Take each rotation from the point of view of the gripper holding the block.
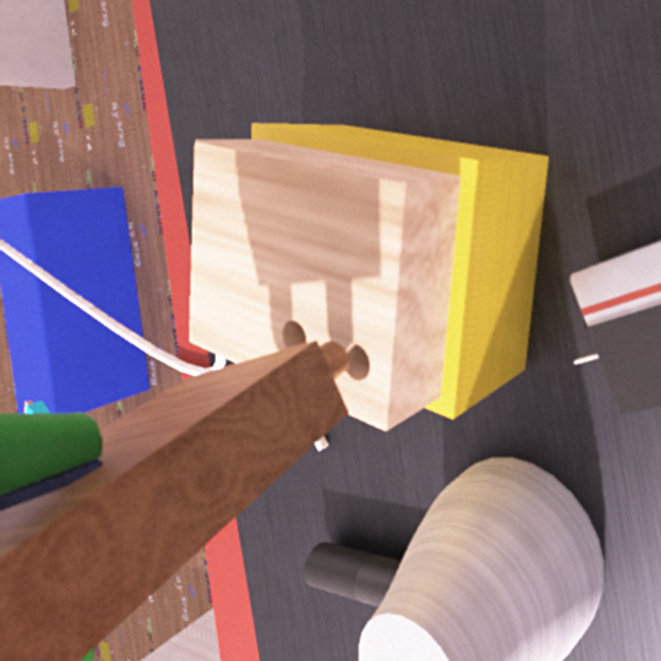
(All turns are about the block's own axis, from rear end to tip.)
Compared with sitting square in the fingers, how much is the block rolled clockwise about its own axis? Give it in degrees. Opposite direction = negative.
-25
